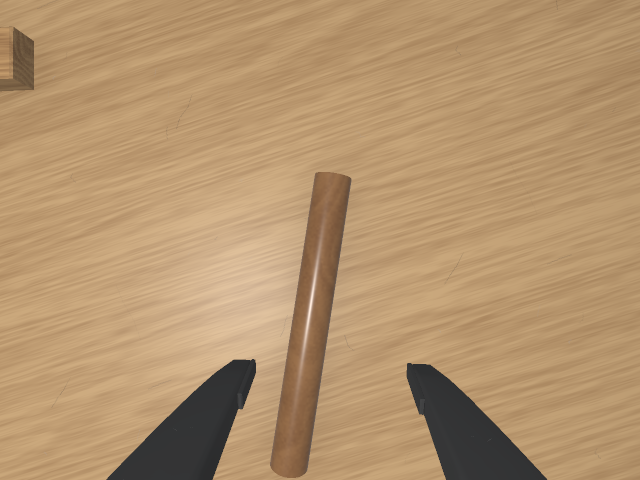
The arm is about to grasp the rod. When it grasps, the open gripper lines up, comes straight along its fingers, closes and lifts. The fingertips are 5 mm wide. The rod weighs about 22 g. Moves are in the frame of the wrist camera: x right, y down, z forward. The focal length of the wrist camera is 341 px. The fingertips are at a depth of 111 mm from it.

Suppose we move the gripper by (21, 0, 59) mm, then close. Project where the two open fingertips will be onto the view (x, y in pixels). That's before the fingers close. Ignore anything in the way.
(319, 322) and (417, 324)

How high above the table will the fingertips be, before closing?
4 mm

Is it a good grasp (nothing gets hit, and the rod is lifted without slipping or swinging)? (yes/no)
no
